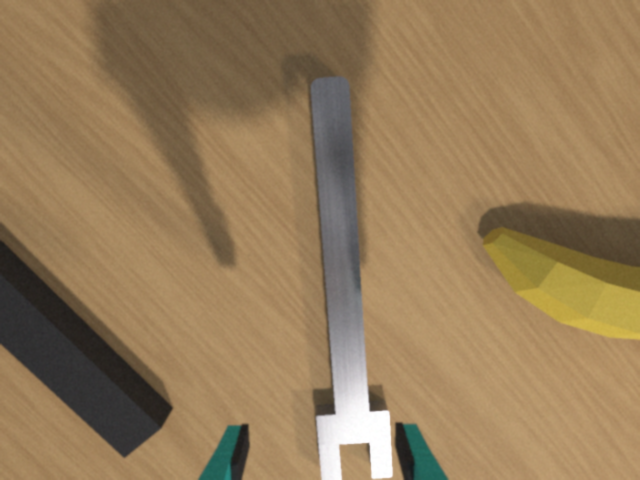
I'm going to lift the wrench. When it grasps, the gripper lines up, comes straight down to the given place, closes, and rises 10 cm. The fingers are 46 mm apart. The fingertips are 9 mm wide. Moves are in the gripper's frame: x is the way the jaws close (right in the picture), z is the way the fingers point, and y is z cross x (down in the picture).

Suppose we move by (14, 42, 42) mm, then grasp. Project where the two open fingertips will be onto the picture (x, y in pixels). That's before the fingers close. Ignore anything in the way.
(302, 454) and (406, 453)

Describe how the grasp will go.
It's held firmly, and lifts cleanly.
